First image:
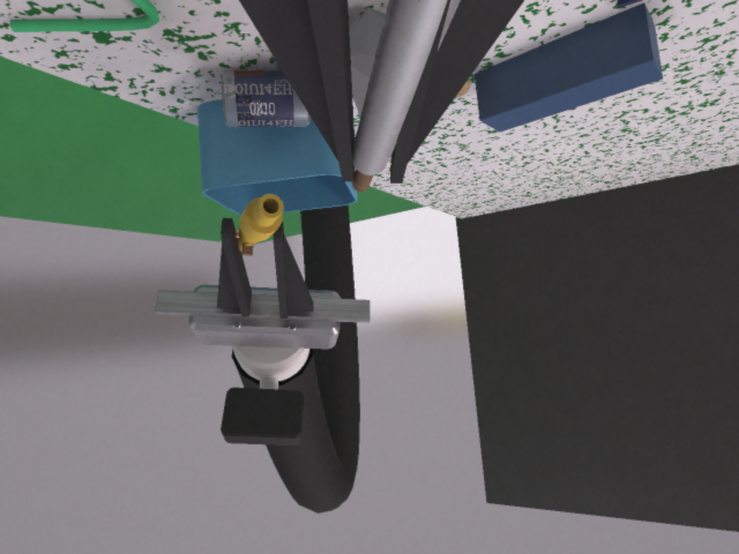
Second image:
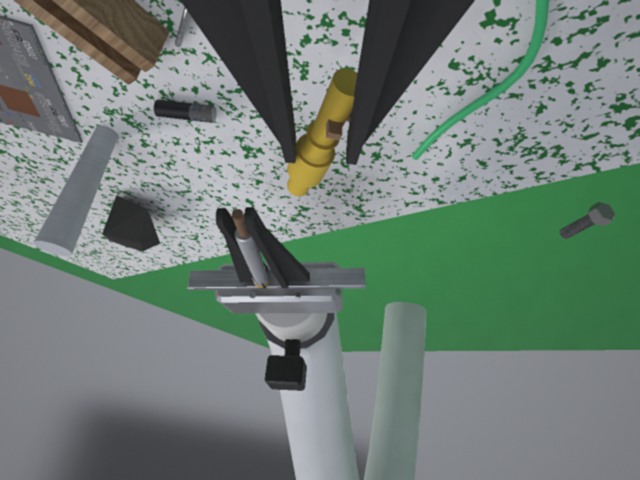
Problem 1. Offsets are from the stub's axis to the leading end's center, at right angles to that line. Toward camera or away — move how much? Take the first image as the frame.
1 mm away from the camera.
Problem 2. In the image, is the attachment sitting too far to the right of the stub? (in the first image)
No
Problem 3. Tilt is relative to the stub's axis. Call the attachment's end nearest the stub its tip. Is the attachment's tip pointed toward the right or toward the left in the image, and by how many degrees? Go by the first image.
Toward the right, 15°
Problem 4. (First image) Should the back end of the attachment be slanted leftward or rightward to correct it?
It should be slanted rightward.
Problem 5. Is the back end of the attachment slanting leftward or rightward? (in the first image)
It slants leftward.
